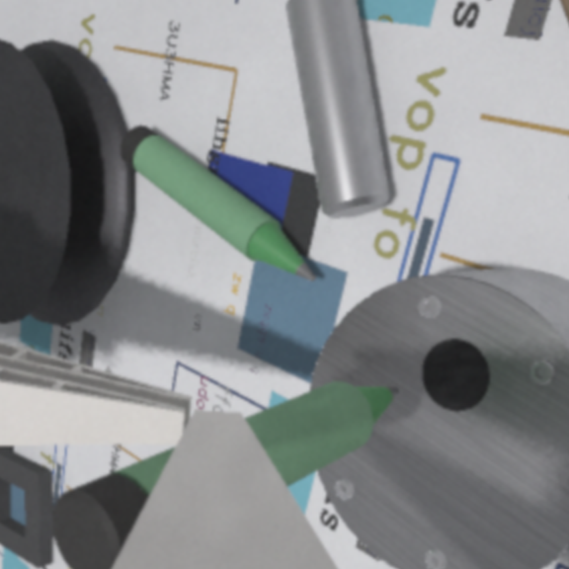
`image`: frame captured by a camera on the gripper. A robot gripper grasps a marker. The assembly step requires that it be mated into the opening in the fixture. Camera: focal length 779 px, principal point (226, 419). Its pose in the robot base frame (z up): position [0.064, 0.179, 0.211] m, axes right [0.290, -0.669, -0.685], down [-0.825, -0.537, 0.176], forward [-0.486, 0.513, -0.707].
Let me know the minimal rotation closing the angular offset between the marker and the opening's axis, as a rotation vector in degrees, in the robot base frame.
[-5, 3, 0]
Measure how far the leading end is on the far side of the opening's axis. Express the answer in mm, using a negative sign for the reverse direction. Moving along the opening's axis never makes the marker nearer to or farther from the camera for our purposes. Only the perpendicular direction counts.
11.1
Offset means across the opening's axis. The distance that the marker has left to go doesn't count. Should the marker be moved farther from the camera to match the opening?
No
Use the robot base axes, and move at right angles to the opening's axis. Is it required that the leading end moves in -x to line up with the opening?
no
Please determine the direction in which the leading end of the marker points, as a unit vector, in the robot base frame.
[0.05, 0.08, -1.00]
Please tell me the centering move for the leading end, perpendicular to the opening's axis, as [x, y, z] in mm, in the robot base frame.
[7.6, -8.0, 0.0]
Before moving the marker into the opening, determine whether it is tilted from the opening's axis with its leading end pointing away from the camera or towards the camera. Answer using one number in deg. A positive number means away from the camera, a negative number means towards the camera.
1
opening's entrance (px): (454, 375)
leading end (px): (396, 390)
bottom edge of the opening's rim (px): (465, 410)
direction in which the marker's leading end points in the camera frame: [0.64, -0.26, 0.72]
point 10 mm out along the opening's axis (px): (433, 381)
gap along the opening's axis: 8.7 mm
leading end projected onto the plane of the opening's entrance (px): (415, 385)
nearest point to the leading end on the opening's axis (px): (436, 380)
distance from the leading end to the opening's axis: 11.1 mm
